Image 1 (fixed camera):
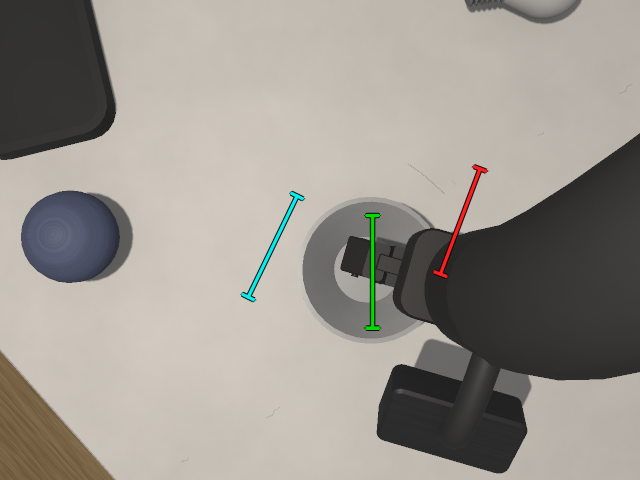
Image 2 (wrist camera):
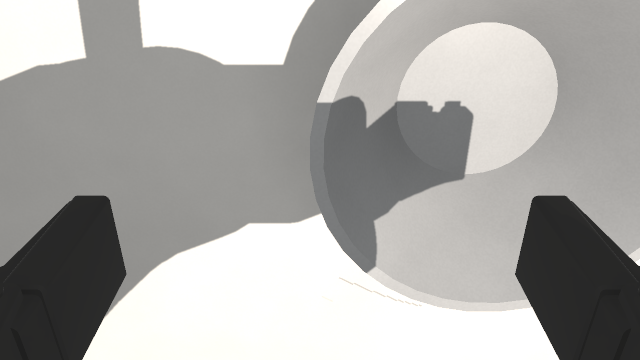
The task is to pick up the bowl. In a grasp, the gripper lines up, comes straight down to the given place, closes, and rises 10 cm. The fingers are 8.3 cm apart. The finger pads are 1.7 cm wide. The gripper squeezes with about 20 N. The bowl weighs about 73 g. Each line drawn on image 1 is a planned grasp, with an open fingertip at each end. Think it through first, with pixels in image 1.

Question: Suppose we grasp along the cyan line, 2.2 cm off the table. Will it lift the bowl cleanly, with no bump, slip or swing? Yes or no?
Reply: Open fingertips: [248, 297] and [297, 196]
Way in: clear.
Between the pads: nothing. They close 1.1 cm to the side of it.
Answer: No
